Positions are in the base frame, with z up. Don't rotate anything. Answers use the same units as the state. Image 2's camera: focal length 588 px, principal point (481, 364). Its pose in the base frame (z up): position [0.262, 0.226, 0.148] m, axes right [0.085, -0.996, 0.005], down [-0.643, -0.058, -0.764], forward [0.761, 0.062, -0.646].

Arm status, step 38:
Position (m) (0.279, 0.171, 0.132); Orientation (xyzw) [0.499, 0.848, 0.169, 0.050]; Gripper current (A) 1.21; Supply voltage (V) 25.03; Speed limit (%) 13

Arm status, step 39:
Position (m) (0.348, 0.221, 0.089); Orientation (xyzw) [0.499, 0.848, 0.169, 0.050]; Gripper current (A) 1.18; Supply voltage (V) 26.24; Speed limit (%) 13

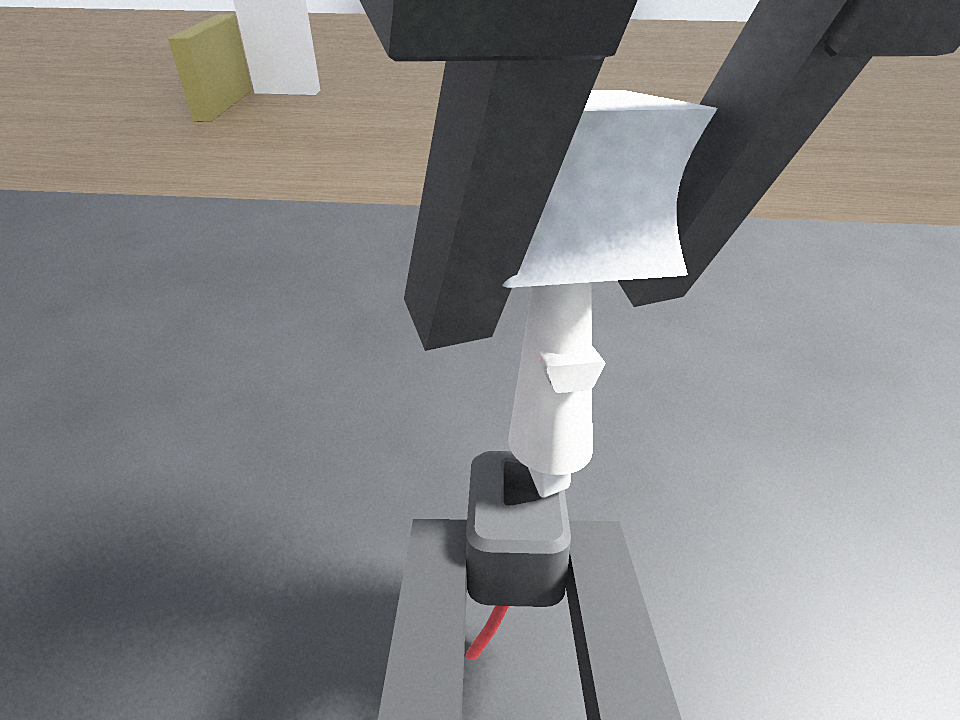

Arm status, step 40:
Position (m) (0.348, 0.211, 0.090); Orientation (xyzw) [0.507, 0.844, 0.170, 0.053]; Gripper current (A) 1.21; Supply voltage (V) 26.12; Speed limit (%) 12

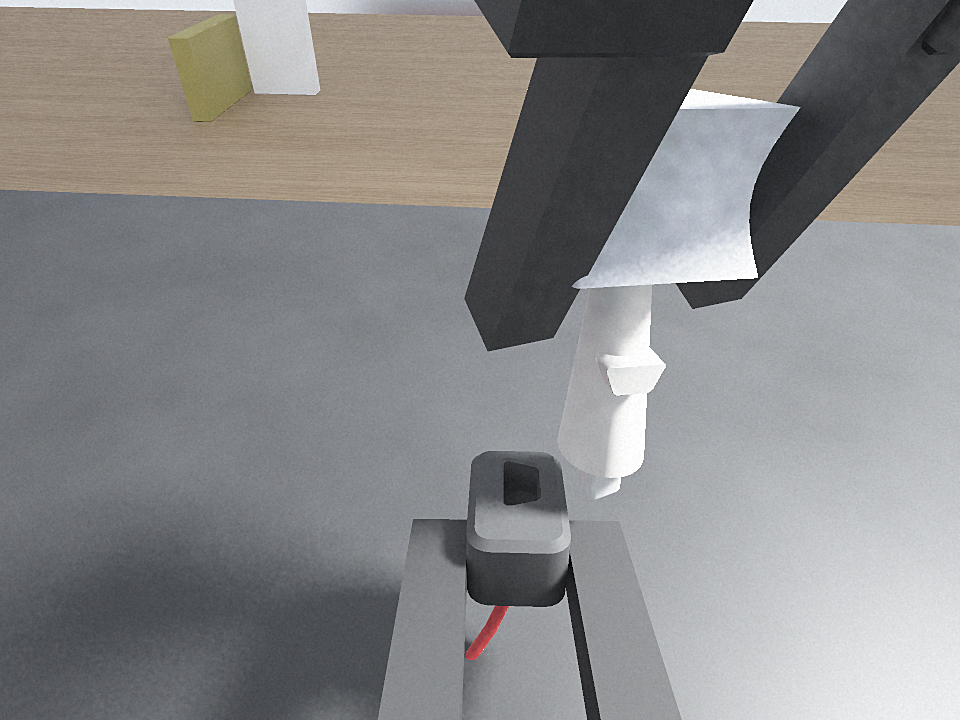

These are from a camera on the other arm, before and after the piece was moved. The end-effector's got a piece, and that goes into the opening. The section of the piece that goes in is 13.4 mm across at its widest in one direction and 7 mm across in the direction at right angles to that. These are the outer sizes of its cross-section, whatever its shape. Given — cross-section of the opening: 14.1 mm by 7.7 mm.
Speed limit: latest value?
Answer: 12%
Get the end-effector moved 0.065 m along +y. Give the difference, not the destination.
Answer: (0.000, 0.065, 0.000)
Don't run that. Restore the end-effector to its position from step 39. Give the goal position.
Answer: (0.348, 0.221, 0.089)
